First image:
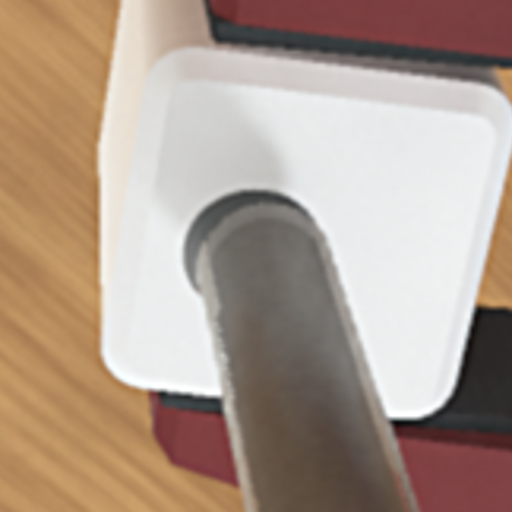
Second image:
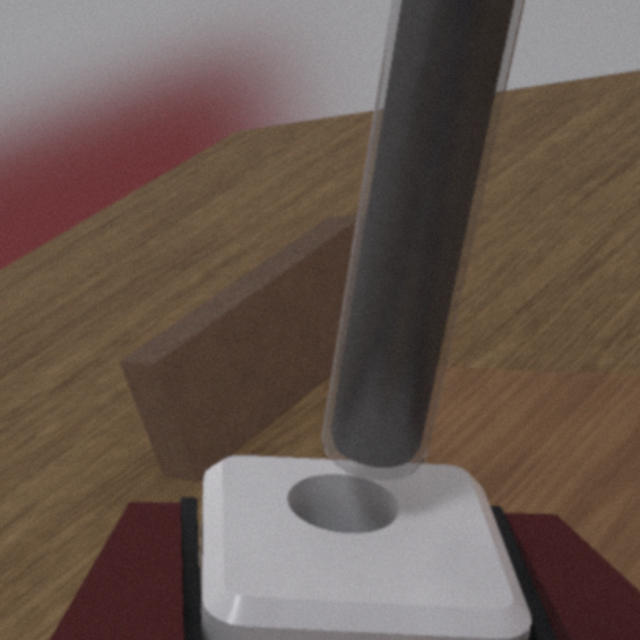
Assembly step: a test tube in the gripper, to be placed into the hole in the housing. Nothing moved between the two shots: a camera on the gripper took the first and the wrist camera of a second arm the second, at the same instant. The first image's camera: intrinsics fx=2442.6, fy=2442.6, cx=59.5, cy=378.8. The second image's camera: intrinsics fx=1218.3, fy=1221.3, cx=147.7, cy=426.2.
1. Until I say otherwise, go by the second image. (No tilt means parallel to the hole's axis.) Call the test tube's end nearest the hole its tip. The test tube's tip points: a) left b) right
a
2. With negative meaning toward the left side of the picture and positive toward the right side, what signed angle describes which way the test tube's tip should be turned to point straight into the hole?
+3°
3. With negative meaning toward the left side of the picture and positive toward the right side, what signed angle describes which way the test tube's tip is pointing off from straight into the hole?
-3°
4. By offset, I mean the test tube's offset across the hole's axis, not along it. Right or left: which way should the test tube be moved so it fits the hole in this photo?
left
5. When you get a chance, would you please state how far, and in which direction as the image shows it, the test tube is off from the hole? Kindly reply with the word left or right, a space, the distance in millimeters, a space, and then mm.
right 1.9 mm
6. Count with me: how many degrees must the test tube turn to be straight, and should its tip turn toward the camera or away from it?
2 degrees, toward the camera.
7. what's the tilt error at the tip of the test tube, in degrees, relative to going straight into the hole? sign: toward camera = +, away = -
-2°
